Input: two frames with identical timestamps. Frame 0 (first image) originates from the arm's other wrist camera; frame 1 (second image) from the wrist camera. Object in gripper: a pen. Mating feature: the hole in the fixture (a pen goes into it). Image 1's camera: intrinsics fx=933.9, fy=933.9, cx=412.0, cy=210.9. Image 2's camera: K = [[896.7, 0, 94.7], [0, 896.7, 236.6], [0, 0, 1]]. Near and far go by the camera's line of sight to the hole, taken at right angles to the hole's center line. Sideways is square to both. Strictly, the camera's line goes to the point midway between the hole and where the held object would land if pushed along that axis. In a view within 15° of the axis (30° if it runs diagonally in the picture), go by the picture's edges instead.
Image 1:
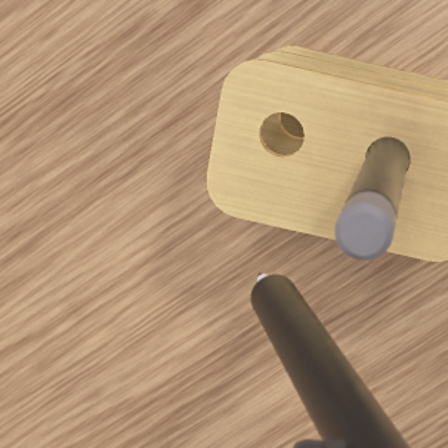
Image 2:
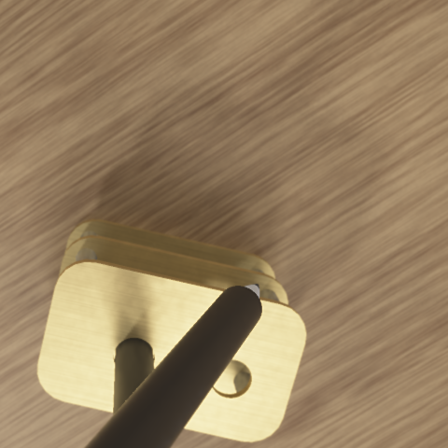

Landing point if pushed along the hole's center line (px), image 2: (248, 268)
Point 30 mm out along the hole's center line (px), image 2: (249, 441)
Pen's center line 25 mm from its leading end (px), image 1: (285, 315)
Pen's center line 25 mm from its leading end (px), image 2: (225, 326)
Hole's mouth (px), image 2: (231, 379)
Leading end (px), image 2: (257, 285)
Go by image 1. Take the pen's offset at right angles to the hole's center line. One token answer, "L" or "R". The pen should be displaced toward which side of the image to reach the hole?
R
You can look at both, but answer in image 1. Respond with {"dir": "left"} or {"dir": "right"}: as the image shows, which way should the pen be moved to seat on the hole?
{"dir": "right"}
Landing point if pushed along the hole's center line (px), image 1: (272, 255)
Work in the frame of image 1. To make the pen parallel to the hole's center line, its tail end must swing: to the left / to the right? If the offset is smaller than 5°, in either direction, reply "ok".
Left
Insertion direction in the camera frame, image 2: [0.03, -0.23, 0.97]
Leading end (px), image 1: (260, 274)
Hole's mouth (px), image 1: (281, 134)
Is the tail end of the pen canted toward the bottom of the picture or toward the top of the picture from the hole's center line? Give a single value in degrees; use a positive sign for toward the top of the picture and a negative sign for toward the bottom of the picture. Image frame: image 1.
1
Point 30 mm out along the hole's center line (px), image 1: (251, 163)
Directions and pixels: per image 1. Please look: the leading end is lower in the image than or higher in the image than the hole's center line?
Lower
